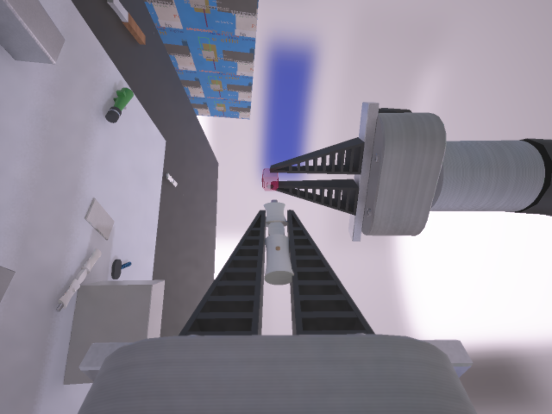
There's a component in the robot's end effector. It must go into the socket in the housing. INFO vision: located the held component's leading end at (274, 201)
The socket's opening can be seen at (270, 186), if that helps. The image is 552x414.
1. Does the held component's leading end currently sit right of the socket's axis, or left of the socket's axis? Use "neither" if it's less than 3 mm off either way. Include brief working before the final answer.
Tip at (274, 201), socket at (270, 186)
Gap along the axis ≈ 21.0 mm
Pushed straight in, it lands at (274, 186)
Its miss has a component of 3.8 px right
Scale that way ≈ 1.66 px/mm
Offset = 3.8 / 1.66 = 2.3 mm
Answer: neither
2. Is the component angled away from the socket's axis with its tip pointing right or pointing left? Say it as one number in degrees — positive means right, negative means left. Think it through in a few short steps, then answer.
Tip at (274, 201)
50 mm back along its center line: (278, 260)
If it were straight, that would be at (275, 261)
The difference has a component of 2.9 px right
At about 2.91 px/mm, that's 2.9 / 2.91 = 1.0 mm
Its tail end leans asin(1.0 / 50) = 1° that way, so its tip points left
Answer: -1
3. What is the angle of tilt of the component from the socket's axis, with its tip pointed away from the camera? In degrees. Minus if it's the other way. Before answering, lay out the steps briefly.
Tip at (274, 201)
50 mm back along its center line: (278, 260)
If it were straight, that would be at (275, 261)
The difference has a component of 0.8 px towards the camera
At about 2.36 px/mm, that's 0.8 / 2.36 = 0.3 mm
Its tail end leans asin(0.3 / 50) = 0° that way
Answer: 0
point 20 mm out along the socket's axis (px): (269, 200)
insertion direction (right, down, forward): [-0.02, -0.42, 0.91]
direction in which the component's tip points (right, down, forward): [-0.04, -0.41, 0.91]
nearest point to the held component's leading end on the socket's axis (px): (269, 201)
